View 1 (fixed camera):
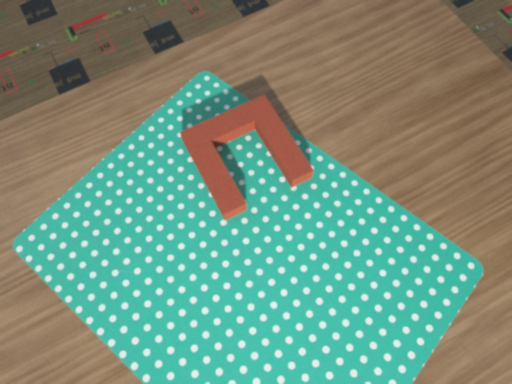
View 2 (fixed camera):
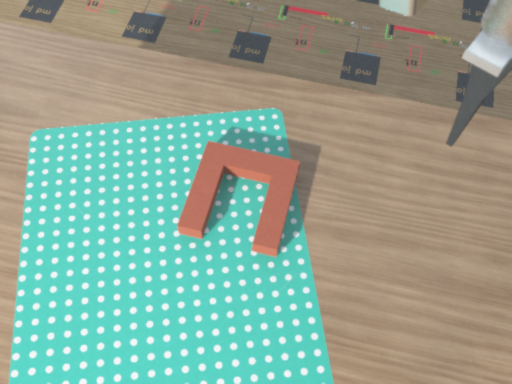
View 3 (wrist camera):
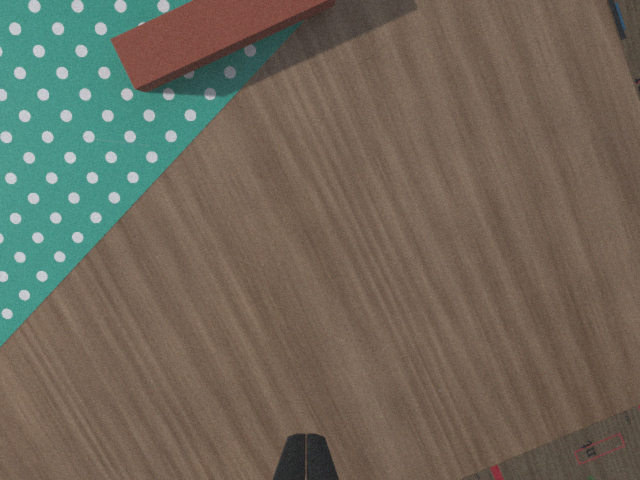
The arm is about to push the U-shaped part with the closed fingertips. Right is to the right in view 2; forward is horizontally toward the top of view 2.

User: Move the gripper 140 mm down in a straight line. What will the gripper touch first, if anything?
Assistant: Nothing
